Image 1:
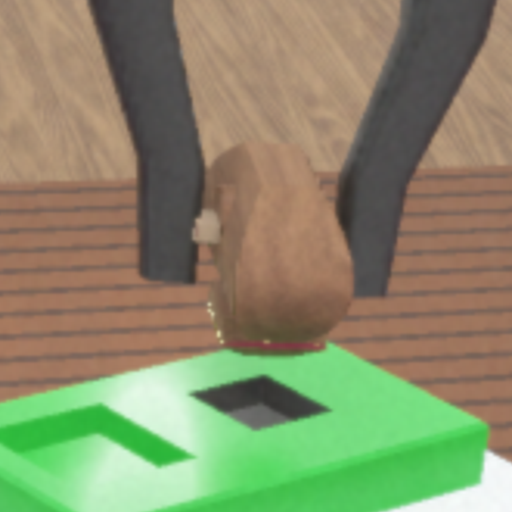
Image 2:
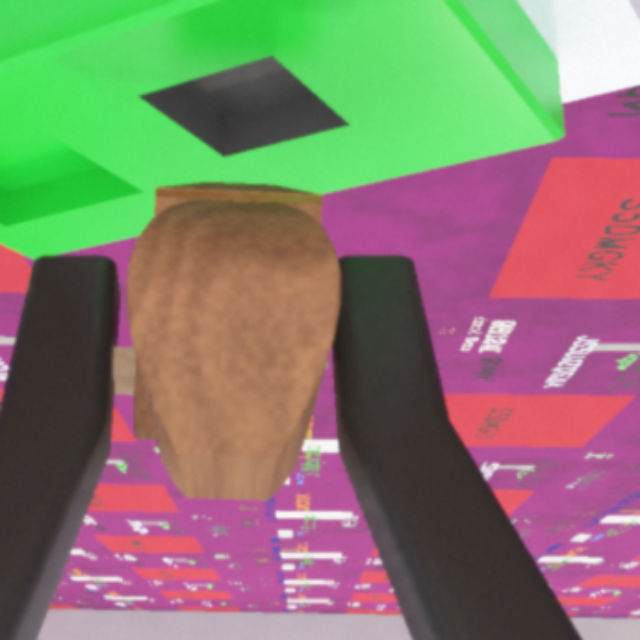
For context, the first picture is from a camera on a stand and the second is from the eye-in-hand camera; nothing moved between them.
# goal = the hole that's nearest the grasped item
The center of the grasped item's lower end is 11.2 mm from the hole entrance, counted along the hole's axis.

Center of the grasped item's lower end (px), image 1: [264, 348]
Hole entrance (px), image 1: [260, 402]
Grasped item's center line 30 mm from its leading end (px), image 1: [279, 189]
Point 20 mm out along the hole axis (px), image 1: [270, 299]
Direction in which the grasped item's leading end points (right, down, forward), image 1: [-0.11, 0.91, 0.39]
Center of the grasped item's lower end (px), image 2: [239, 197]
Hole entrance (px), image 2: [246, 110]
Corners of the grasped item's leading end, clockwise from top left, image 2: [206, 181], [273, 184], [271, 212], [207, 209]
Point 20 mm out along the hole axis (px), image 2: [241, 259]
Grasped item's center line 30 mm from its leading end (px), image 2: [229, 437]
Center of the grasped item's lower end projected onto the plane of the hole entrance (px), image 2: [242, 116]
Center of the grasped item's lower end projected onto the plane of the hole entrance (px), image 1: [258, 405]

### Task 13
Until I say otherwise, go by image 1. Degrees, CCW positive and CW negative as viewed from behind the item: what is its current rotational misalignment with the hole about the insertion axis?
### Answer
-33°

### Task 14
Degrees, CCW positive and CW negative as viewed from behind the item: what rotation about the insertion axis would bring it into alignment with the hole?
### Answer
33°

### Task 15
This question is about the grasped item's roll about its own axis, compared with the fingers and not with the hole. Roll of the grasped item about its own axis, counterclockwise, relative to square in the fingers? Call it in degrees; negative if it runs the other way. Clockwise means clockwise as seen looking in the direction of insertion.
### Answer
0

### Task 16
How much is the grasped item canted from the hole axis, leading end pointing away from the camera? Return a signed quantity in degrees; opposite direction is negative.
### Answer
-1

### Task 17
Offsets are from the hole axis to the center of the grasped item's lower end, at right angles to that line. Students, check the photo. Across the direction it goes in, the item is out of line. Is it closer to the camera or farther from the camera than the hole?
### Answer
Closer

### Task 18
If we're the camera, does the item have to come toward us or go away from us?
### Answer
away from us

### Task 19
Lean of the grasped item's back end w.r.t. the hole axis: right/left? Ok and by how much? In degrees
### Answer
Left, 1 degree

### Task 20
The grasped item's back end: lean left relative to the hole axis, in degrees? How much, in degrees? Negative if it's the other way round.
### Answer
1

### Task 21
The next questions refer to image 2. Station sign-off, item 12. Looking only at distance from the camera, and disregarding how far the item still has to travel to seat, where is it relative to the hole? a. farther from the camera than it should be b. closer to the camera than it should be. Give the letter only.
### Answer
a

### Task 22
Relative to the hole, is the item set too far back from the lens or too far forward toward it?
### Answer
Too far back from the lens, 2 mm.
